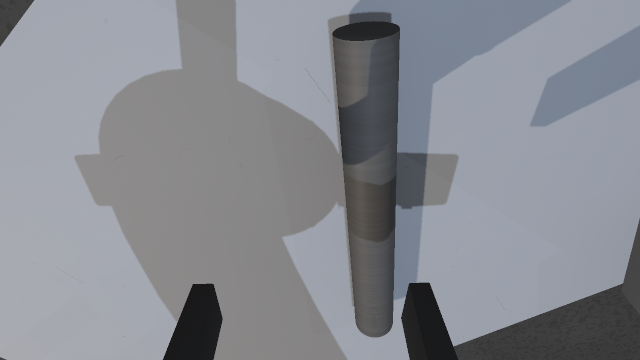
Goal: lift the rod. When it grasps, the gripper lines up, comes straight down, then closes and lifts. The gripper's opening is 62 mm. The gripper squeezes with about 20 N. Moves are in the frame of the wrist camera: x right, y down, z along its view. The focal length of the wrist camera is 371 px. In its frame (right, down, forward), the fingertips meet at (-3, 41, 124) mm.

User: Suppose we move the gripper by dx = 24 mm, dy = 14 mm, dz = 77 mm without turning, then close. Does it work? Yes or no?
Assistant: Yes

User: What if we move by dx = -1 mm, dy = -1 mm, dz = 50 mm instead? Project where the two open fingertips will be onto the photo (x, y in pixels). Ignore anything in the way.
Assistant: (245, 264) and (377, 264)

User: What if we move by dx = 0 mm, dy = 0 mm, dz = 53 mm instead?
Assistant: (249, 265) and (379, 265)

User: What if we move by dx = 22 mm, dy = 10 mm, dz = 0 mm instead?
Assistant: (286, 332) and (472, 331)

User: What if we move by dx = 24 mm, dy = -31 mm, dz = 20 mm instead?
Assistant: (296, 204) and (456, 203)

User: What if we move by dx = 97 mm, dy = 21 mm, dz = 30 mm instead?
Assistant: (472, 330) and (621, 329)
